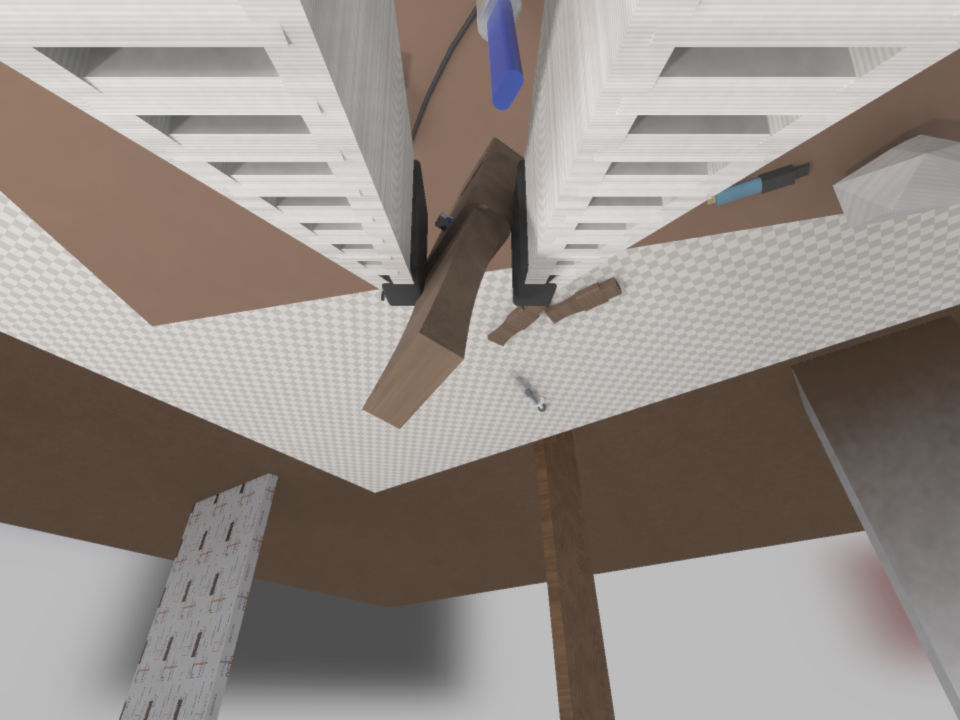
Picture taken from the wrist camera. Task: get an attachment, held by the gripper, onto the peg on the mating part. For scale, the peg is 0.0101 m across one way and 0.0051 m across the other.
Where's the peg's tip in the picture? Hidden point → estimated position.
(507, 90)
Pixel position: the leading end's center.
(494, 175)
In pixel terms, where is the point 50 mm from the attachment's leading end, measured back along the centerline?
(440, 306)
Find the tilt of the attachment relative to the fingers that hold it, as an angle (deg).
60.5°
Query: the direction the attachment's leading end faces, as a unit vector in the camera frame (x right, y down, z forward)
[0.21, -0.69, 0.70]
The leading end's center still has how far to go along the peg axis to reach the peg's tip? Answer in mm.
26 mm
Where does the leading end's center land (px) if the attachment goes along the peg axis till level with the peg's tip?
(491, 120)
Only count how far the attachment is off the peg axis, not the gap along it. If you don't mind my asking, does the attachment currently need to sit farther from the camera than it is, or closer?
closer
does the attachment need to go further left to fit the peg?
no
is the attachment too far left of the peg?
yes
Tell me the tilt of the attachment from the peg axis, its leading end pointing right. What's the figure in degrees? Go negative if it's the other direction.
10.8
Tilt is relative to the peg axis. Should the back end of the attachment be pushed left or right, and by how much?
Right, 10.8°
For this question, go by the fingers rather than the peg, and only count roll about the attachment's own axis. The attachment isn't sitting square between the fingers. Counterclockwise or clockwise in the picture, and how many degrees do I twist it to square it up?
Counterclockwise, 31.0°
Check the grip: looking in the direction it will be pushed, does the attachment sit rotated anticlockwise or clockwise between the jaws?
It sits rotated clockwise between the jaws.
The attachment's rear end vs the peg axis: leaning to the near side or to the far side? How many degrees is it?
near side, 10.1°
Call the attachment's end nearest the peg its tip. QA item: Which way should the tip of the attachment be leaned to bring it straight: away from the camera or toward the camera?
The tip should be leaned 10.1° toward the camera.
